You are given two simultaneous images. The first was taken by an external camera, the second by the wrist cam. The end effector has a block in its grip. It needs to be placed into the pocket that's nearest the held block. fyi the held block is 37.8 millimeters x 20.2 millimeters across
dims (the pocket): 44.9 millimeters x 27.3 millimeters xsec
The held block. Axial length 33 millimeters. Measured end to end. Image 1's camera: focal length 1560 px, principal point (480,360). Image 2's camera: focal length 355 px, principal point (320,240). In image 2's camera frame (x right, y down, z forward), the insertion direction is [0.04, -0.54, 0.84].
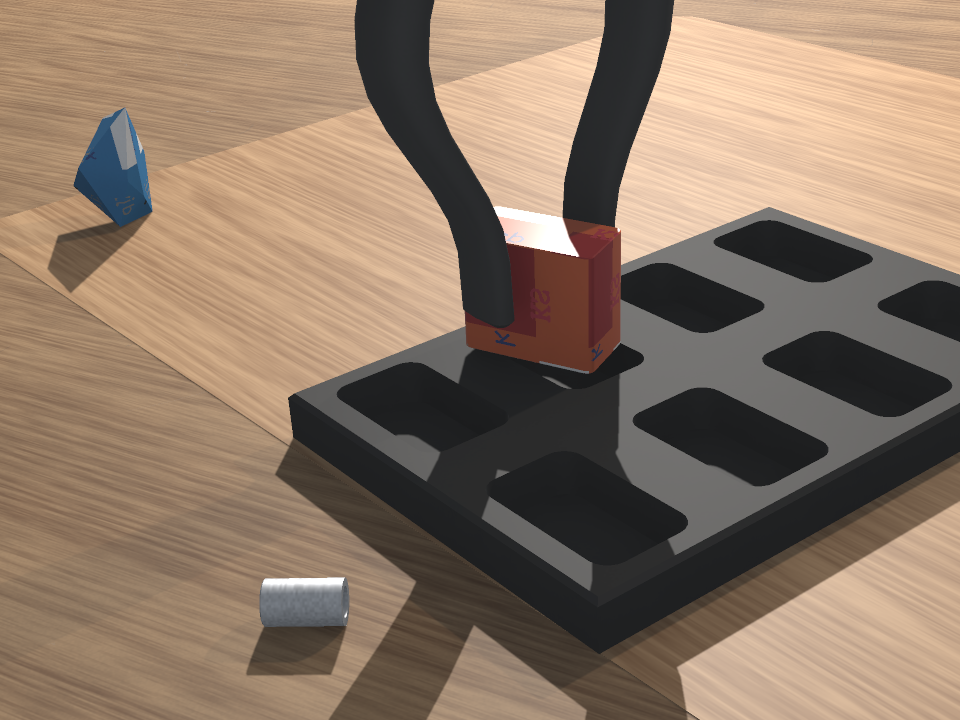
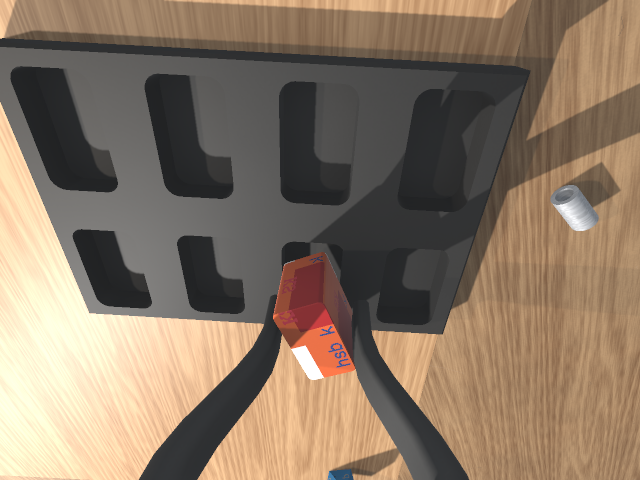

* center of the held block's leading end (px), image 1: (543,344)
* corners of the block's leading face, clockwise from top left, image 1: (463,346), (498,314), (623,341), (591,375)

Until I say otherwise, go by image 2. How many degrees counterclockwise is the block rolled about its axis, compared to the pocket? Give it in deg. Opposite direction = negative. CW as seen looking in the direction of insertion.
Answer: 24
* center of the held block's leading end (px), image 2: (319,289)

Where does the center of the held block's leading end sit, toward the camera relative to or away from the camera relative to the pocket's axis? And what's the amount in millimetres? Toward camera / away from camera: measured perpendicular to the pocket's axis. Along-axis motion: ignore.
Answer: away, 2 mm

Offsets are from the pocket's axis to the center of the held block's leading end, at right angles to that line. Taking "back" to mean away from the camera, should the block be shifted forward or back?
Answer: forward
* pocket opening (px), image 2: (311,283)
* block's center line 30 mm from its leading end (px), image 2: (316,338)
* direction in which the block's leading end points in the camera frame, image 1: [0.04, 0.87, 0.49]

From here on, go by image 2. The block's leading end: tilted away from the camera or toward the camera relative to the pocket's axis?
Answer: away

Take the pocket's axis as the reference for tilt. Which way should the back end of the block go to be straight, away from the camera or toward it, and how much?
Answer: Away from the camera, 2 degrees.

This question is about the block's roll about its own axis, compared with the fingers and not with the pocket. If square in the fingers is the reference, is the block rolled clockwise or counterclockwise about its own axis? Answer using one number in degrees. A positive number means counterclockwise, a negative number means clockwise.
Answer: 24
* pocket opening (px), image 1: (558,347)
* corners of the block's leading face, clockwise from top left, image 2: (282,263), (325,250), (353,313), (314,323)

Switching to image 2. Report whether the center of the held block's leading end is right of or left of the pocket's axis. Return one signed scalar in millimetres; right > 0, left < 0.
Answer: 4
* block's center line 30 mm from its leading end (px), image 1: (540,242)
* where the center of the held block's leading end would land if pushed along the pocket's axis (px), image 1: (543,349)
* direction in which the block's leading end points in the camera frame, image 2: [0.04, -0.51, 0.86]
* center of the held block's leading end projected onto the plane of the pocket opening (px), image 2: (319,287)
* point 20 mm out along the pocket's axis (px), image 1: (555,280)
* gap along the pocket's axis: 2 mm
